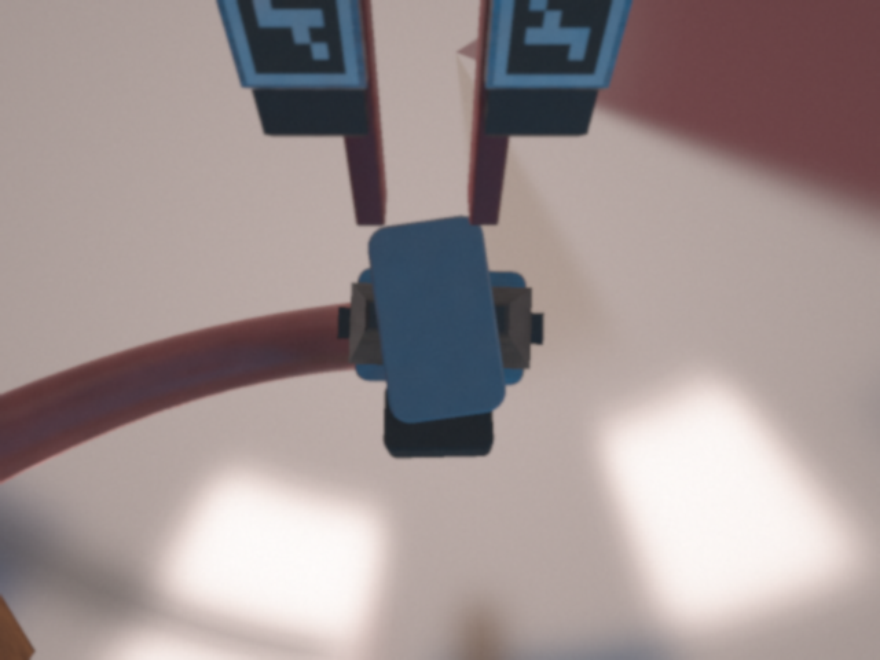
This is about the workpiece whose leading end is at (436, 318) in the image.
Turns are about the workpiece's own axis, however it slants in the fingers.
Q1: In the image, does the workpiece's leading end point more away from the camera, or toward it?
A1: Toward

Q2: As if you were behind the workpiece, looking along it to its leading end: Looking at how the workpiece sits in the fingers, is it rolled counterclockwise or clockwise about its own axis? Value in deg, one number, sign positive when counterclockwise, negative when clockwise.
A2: -10
